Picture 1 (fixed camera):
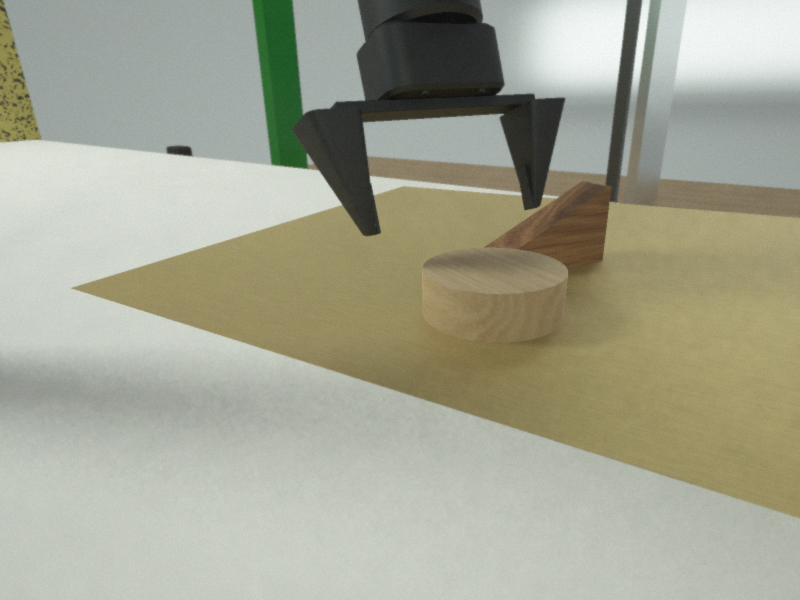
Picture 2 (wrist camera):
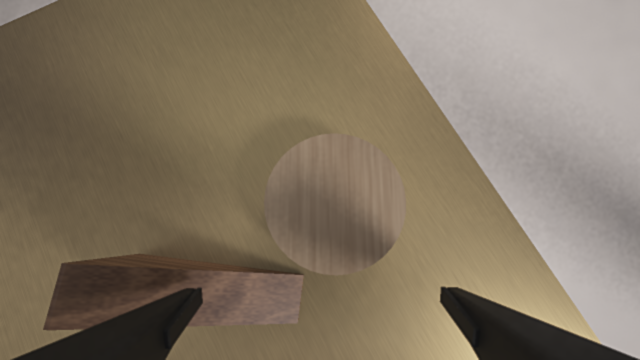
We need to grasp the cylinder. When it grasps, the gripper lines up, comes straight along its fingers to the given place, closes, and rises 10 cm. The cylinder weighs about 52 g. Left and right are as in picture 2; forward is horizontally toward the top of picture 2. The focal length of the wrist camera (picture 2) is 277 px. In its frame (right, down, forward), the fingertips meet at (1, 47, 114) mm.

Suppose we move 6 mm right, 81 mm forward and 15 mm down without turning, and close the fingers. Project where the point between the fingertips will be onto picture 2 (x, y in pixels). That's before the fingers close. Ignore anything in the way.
(332, 121)

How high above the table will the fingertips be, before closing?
23 mm

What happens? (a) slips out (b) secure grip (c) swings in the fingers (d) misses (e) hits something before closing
d

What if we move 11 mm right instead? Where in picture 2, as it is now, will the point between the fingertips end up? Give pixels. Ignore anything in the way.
(348, 294)

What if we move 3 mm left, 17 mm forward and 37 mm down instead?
(316, 246)

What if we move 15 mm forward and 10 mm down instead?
(321, 253)

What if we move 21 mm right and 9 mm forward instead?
(371, 270)
